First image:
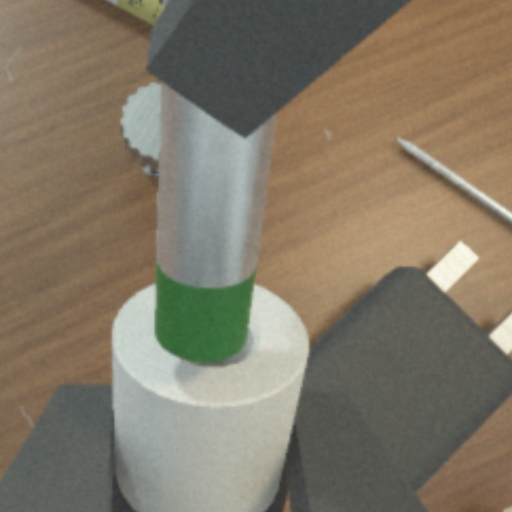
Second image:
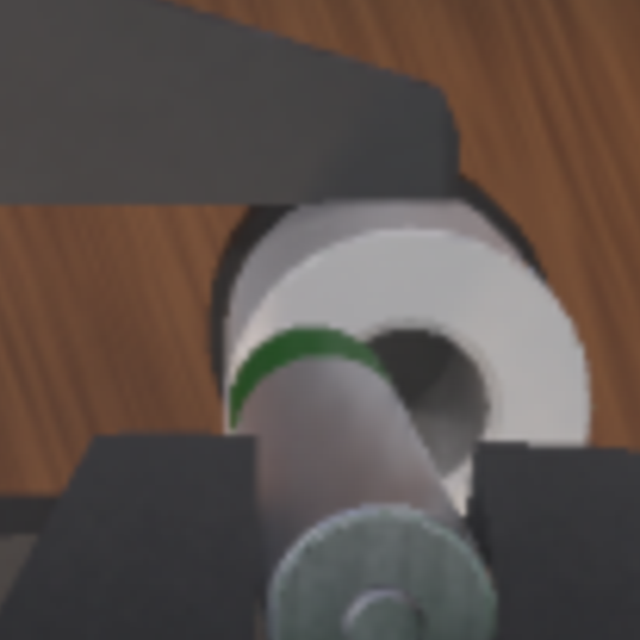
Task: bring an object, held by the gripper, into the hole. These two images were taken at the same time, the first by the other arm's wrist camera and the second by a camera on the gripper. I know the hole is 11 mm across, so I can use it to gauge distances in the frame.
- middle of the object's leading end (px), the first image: [200, 334]
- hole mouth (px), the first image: [210, 332]
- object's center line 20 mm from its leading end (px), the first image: [213, 172]
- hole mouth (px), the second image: [409, 410]
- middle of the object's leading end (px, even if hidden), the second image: [309, 404]
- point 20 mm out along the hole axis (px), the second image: [436, 487]
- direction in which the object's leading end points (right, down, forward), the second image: [-0.04, -0.17, 0.98]
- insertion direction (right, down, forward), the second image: [0.00, -0.17, 0.99]
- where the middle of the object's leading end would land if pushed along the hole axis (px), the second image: [306, 385]
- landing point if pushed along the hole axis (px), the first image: [197, 370]
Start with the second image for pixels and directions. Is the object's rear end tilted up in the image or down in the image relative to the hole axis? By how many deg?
0 deg
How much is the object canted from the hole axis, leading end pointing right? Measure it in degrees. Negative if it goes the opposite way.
-2
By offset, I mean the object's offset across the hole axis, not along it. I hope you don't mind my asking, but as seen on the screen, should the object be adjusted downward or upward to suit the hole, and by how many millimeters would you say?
Downward, 1.8 mm
